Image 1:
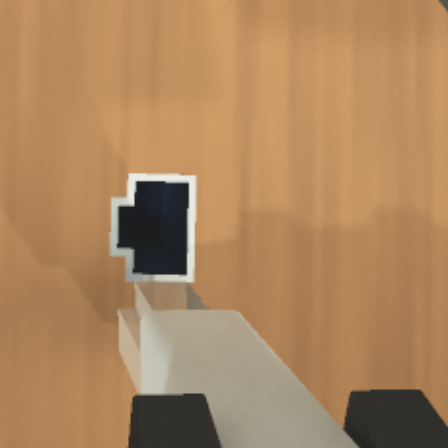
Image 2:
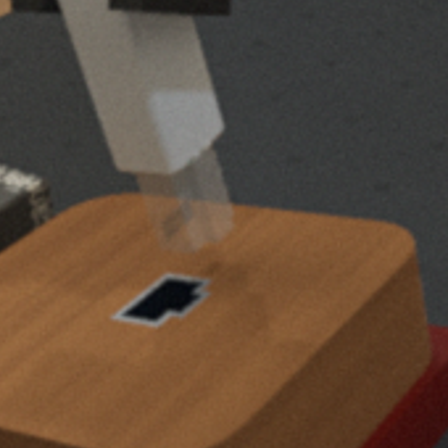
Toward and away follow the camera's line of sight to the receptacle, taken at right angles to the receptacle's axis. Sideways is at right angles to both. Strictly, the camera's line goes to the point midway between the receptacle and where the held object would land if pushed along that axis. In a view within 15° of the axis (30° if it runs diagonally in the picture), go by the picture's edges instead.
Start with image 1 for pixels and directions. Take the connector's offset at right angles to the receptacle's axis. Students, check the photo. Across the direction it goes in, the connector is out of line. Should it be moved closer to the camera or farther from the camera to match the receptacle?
Closer

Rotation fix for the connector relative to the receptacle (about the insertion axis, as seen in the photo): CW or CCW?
CW

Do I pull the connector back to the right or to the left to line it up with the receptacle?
right

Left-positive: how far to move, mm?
-7 mm

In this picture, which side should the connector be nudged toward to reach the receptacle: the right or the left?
It should be nudged toward the right.

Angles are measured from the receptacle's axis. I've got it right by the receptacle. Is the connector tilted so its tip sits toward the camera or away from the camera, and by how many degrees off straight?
Tip away from the camera, 4°

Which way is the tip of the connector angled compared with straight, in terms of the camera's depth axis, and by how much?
Away from the camera, 4°

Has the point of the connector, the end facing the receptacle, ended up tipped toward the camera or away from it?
Away from it
